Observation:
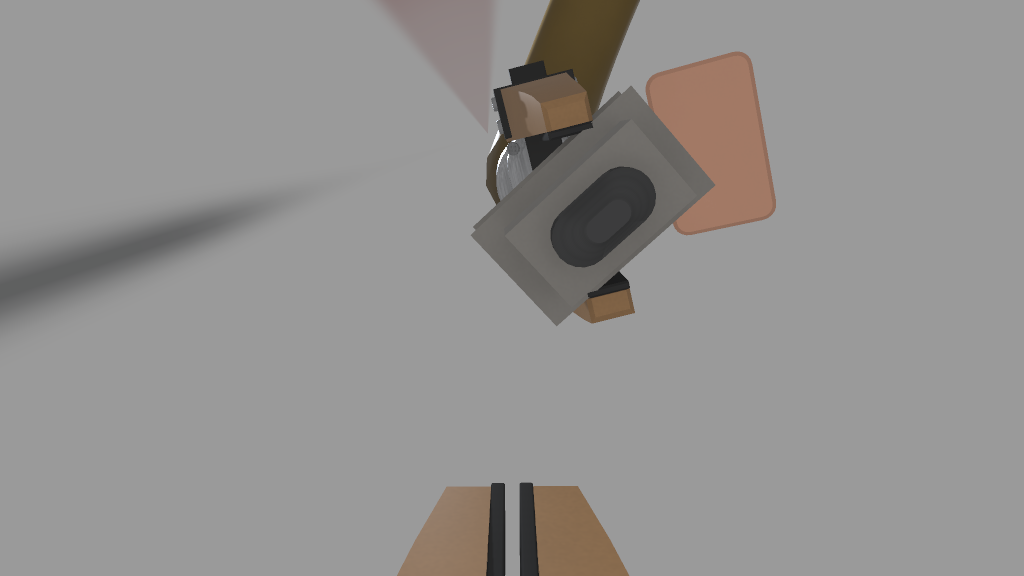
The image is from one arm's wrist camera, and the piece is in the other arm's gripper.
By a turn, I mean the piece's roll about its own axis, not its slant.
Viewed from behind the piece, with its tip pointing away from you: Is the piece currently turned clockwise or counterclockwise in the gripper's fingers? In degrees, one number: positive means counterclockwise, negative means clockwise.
-29
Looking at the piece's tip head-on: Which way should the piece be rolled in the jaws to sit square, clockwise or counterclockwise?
clockwise
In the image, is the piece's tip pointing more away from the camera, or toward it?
toward
